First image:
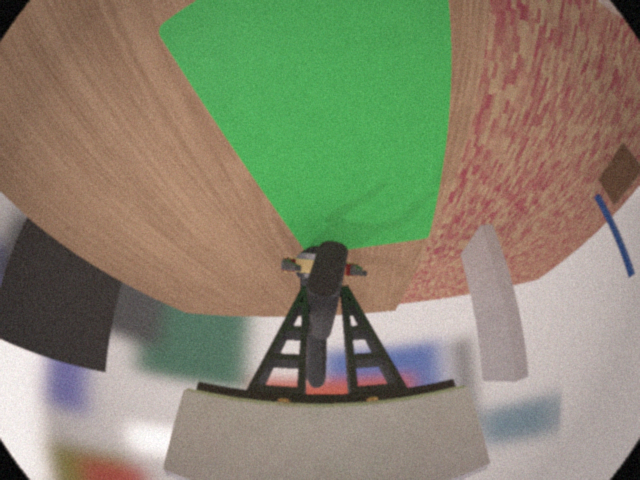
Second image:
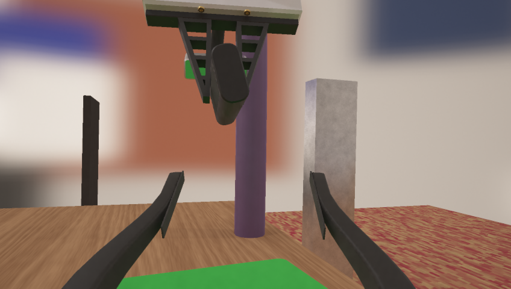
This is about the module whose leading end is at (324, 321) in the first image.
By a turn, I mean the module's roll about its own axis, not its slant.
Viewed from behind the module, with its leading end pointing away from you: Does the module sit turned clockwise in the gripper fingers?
Yes
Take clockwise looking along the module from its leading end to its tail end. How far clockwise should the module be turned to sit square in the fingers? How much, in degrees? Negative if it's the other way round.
+15
